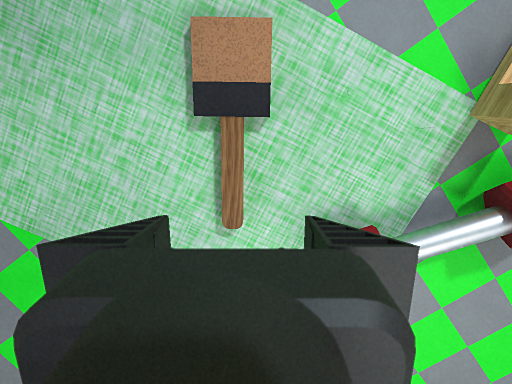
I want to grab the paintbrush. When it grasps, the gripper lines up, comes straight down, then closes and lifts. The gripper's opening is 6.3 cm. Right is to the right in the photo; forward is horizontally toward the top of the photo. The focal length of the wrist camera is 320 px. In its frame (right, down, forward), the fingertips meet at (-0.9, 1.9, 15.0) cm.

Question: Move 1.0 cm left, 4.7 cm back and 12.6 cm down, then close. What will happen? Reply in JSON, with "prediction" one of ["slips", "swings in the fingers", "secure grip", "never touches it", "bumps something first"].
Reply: {"prediction": "secure grip"}
